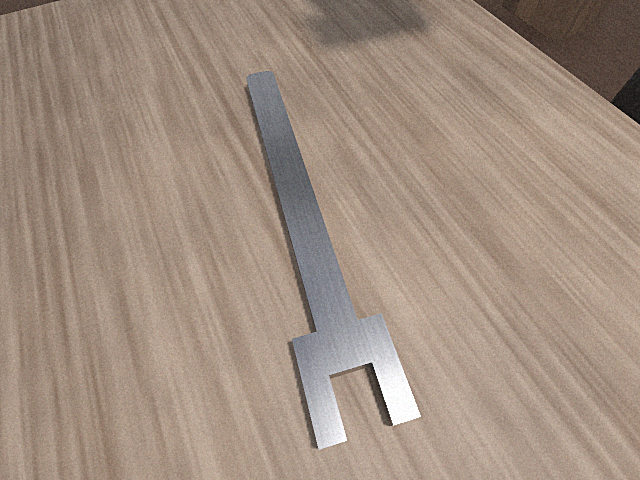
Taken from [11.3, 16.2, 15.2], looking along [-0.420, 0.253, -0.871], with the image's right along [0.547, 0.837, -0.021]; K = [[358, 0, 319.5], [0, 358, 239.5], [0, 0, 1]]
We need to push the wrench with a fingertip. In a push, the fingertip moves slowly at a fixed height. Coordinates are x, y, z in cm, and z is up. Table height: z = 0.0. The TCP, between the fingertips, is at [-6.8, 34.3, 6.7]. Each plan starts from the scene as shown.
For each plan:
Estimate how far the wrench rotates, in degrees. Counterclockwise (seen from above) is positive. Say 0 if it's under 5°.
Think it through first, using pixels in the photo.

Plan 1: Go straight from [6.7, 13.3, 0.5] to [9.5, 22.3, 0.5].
Center of mass: [304, 223]
Path: [202, 373] to [424, 308]
Looking along the push, its line passes 5.6 cm right of the center of mass.
Pushing on the right turns it counterclockwise.
Answer: 32

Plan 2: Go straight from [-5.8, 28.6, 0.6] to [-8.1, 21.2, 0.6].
Center of mass: [304, 223]
Path: [341, 65] to [220, 88]
Looking along the push, its line passes 10.9 cm right of the center of mass.
Pushing on the right turns it counterclockwise.
Answer: 17

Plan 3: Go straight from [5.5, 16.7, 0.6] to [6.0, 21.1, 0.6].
Center of mass: [304, 223]
Path: [262, 302] to [354, 260]
Looking along the push, its line passes 2.9 cm right of the center of mass.
Pushing on the right turns it counterclockwise.
Answer: 18

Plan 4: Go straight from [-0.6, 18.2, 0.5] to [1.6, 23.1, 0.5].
Center of mass: [304, 223]
Path: [231, 193] to [335, 178]
Looking along the push, its line passes 2.5 cm left of the center of mass.
Pushing on the left turns it clockwise.
Answer: -24

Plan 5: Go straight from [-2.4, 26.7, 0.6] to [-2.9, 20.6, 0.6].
Center of mass: [304, 223]
Path: [346, 107] to [251, 145]
Looking along the push, its line passes 5.9 cm right of the center of mass.
Pushing on the right turns it counterclockwise.
Answer: 17
